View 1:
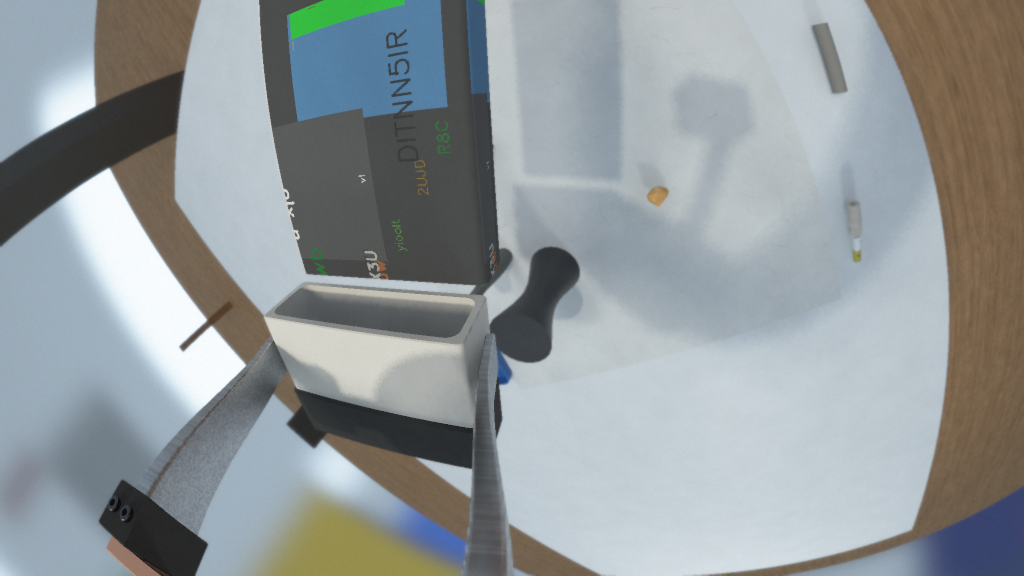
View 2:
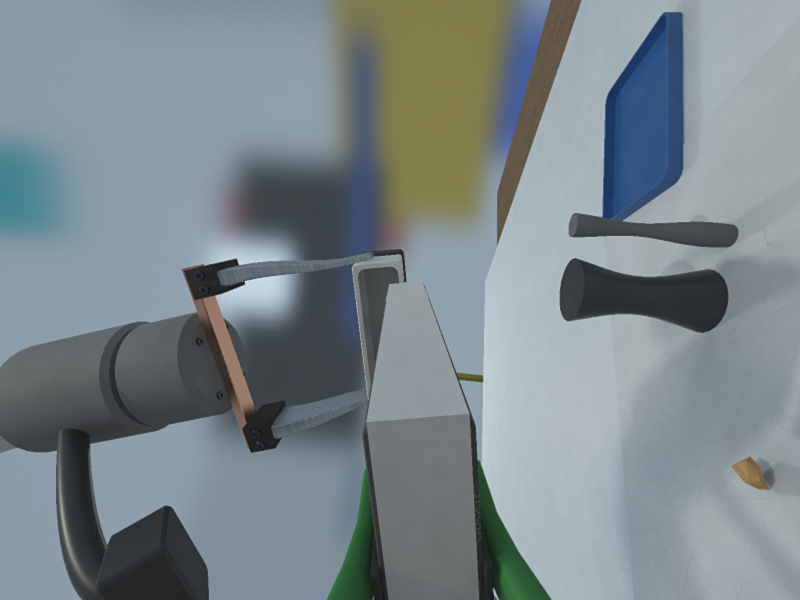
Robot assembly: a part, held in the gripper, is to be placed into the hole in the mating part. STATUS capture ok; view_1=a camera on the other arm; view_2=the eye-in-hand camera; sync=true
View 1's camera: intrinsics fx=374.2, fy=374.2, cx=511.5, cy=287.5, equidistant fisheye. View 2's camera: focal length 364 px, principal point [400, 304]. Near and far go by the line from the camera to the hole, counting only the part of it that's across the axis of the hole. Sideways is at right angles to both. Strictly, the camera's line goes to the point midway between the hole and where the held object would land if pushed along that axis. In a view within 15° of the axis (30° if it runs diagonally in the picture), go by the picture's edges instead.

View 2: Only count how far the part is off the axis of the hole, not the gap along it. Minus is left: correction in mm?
-14.7 mm
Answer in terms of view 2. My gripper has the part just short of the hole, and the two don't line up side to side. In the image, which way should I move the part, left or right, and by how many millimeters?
Left, 14.7 mm
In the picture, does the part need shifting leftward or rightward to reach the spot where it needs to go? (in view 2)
It needs shifting leftward.
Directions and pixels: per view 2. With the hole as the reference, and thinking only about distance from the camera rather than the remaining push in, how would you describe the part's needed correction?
Closer to the camera
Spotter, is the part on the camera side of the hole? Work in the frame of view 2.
No
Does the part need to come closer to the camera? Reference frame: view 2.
Yes.
